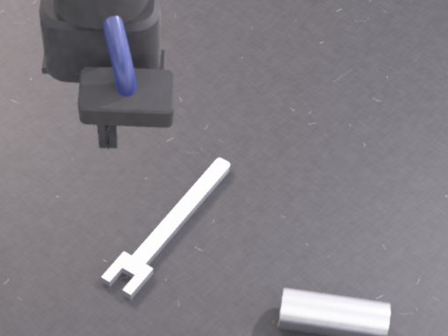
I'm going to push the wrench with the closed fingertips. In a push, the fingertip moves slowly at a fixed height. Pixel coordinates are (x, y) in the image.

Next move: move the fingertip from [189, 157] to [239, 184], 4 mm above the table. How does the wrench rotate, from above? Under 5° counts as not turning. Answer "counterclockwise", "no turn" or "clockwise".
clockwise
